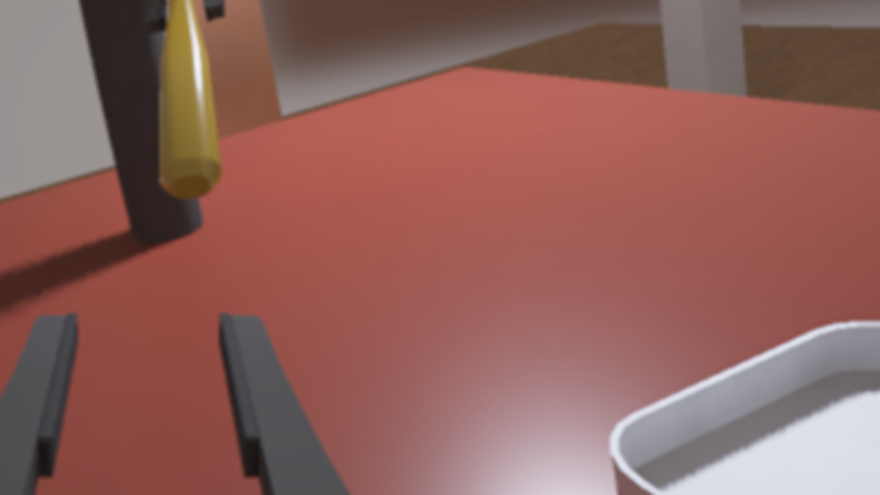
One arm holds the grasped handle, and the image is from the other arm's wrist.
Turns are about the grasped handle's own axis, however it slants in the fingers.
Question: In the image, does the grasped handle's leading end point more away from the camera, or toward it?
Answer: Toward
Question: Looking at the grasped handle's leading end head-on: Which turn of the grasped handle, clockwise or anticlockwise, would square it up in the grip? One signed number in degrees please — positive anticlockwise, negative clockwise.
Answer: 3
